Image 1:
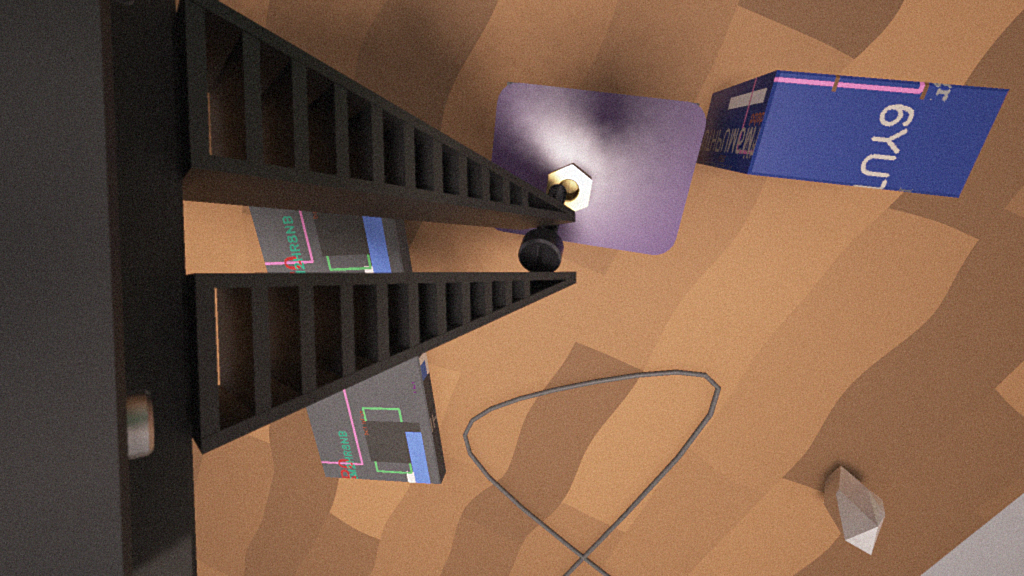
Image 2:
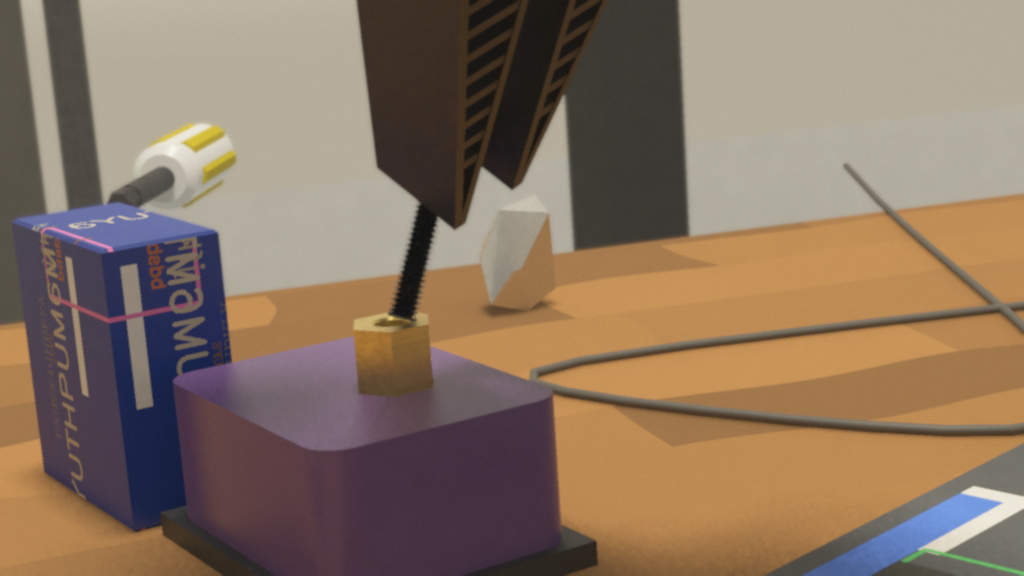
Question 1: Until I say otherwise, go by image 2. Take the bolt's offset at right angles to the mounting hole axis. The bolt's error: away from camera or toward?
Toward the camera.
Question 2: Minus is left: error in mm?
1.8 mm
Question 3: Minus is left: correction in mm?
-1.8 mm
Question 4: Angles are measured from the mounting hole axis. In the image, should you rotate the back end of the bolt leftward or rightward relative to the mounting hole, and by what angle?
Leftward, 18°
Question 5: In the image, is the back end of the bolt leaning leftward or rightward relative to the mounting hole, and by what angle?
Rightward, 18°
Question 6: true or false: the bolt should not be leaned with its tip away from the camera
false
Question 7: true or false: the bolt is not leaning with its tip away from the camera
true
